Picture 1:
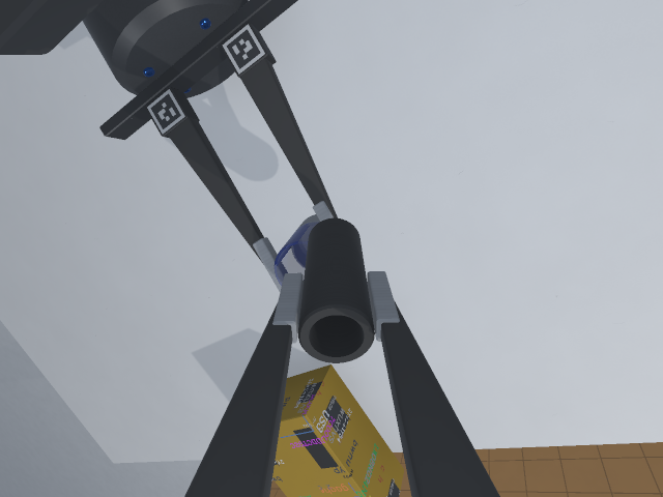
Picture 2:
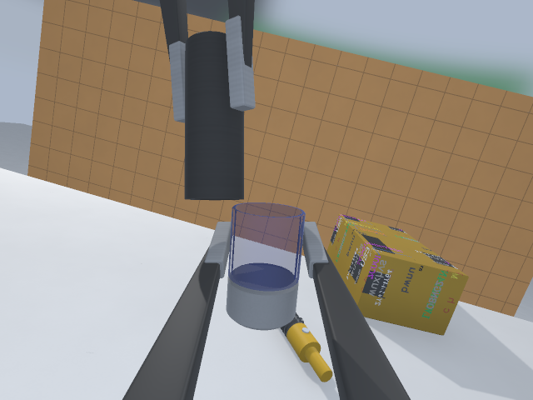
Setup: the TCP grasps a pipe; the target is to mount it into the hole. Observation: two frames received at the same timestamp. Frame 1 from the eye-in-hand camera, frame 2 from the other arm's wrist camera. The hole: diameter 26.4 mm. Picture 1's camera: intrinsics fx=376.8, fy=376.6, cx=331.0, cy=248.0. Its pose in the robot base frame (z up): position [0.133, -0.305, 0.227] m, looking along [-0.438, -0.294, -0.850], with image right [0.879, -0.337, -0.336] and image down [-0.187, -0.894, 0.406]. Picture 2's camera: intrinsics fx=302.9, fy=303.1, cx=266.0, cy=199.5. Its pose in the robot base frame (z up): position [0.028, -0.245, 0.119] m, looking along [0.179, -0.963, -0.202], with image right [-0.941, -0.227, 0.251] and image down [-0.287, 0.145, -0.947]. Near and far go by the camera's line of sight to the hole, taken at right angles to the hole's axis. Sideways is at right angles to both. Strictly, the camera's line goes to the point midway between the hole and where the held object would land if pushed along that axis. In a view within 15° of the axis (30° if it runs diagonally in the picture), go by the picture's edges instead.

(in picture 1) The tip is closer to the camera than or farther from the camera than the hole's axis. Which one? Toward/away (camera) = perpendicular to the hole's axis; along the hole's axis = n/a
Closer
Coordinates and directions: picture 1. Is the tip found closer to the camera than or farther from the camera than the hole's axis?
Closer
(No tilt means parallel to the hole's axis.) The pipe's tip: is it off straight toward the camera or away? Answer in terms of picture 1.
Toward, by 2°.
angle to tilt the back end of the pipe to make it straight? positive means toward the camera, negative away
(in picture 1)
+2°
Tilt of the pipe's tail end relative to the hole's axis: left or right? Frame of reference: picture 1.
Right
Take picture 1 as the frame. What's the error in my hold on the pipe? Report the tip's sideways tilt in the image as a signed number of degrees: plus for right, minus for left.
-12°
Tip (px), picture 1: [334, 241]
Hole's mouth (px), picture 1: [305, 271]
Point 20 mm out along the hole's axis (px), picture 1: [293, 292]
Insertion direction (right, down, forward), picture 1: [0.17, -0.37, 0.92]
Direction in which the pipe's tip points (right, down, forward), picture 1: [0.00, -0.48, 0.88]
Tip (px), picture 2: [214, 199]
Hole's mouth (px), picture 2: [268, 209]
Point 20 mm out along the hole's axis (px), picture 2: [272, 158]
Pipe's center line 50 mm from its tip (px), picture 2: [214, 66]
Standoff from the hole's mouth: 3 mm
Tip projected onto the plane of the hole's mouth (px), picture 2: [214, 208]
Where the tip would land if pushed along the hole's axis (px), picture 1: [335, 239]
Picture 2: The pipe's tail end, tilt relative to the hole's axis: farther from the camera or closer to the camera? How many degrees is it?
Farther, 12°
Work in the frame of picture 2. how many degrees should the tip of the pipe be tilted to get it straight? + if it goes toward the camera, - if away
-12°
